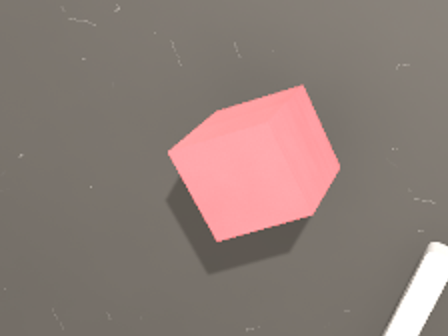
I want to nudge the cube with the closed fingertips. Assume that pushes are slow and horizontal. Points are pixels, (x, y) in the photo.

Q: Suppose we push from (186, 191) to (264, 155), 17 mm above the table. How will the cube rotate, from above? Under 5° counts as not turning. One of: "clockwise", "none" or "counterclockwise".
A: none
